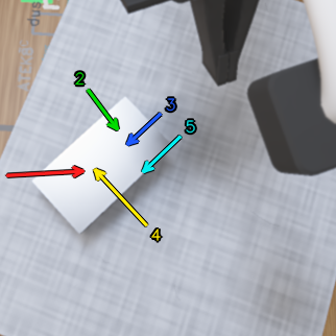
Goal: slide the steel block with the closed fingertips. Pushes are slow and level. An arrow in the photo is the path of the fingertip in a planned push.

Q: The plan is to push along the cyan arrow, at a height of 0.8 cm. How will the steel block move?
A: It slides, and turns clockwise by about 15° (seen from above).
